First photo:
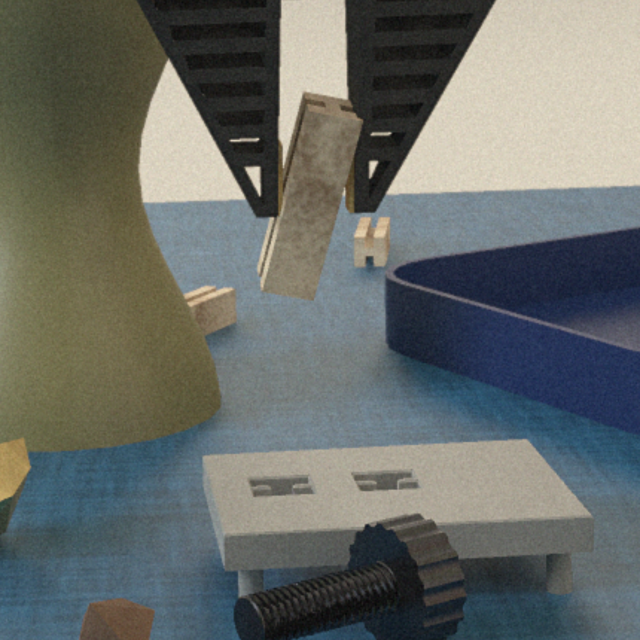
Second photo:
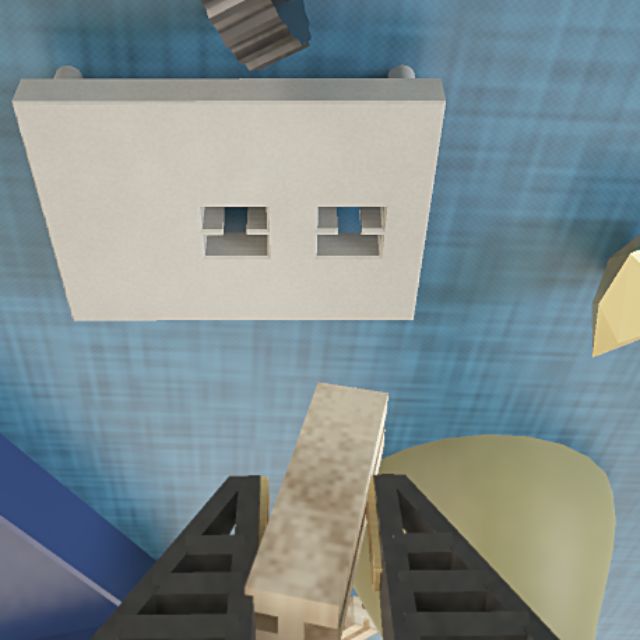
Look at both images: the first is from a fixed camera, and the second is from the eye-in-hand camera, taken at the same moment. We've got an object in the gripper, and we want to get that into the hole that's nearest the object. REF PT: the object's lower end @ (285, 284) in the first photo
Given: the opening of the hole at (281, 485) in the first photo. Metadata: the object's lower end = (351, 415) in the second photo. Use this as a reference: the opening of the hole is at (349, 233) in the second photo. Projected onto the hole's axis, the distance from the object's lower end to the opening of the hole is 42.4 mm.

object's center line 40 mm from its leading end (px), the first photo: (332, 106)
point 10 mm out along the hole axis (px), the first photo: (280, 438)
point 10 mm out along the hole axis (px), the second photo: (352, 269)
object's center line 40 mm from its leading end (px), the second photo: (291, 627)
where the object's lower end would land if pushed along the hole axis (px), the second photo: (340, 235)
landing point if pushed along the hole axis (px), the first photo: (290, 484)
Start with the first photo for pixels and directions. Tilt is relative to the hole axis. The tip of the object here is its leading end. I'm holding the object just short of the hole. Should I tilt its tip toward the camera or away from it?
Toward the camera.
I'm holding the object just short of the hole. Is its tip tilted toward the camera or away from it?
Away from the camera.
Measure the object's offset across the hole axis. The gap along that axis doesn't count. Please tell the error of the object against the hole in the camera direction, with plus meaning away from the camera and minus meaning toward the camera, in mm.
+1 mm
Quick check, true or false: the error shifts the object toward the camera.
False
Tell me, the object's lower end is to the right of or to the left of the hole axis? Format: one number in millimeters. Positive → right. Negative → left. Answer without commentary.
2
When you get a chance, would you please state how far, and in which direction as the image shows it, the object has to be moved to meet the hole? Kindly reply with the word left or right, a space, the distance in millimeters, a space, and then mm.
left 2 mm
